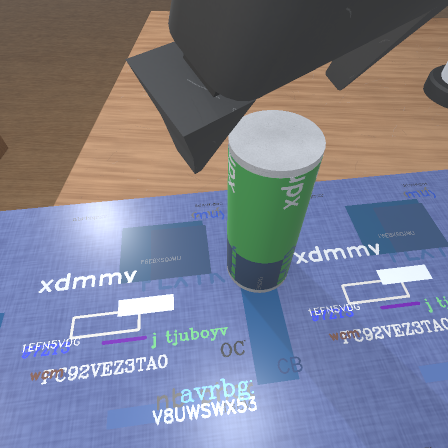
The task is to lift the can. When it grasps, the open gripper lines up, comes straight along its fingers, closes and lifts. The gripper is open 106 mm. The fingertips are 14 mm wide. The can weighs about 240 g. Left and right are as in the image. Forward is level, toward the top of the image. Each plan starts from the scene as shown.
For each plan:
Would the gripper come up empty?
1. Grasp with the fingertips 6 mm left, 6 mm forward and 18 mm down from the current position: No
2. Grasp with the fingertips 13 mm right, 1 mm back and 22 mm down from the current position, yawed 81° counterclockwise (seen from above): No
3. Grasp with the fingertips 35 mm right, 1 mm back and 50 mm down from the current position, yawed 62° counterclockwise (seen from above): Yes
